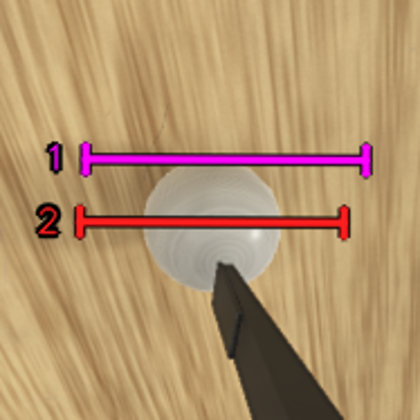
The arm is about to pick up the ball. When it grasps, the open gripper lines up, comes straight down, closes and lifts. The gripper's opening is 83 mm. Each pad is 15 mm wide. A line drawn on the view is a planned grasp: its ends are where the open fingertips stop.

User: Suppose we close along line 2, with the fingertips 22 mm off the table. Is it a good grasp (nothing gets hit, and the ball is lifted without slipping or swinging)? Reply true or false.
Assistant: true
